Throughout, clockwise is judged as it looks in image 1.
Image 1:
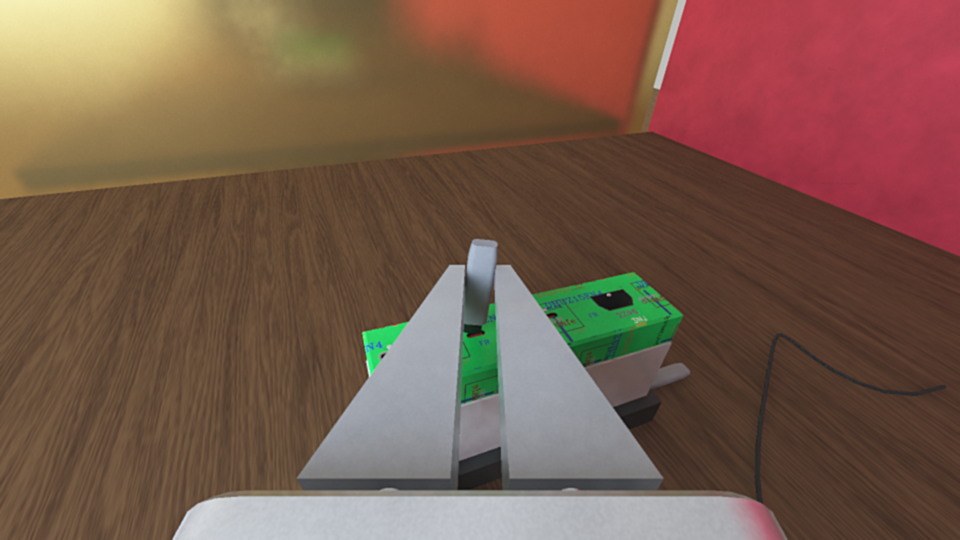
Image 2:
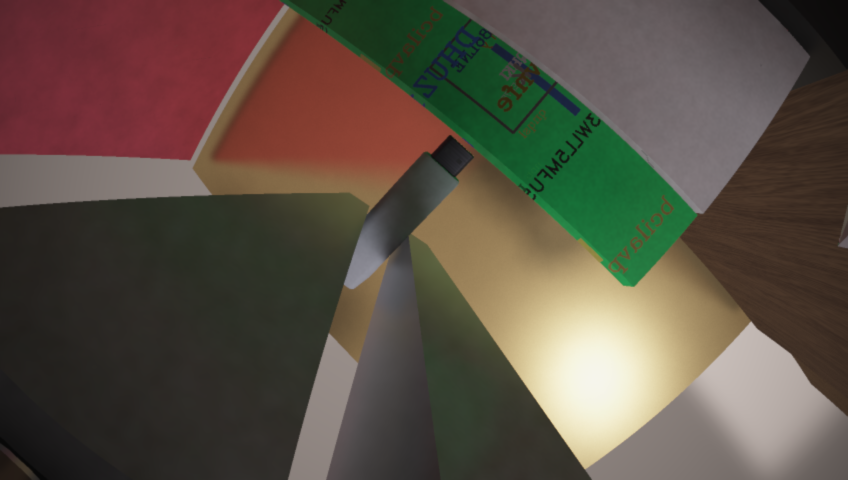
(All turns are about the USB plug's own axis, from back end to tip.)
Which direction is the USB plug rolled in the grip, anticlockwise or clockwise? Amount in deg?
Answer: 0 degrees
